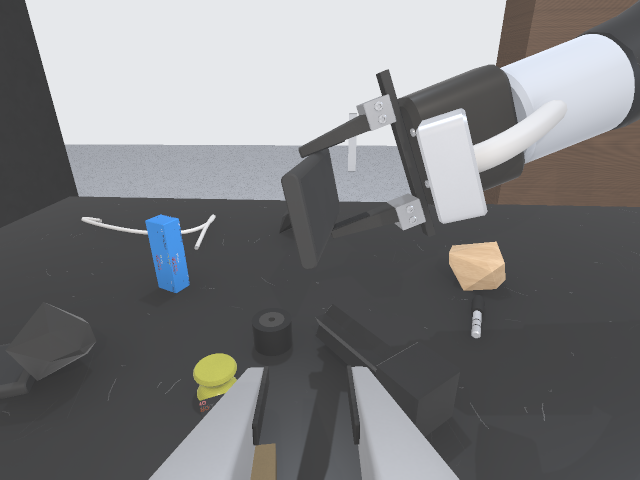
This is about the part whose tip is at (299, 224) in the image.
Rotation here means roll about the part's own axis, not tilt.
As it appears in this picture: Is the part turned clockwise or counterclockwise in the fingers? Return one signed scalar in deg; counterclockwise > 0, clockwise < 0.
-8
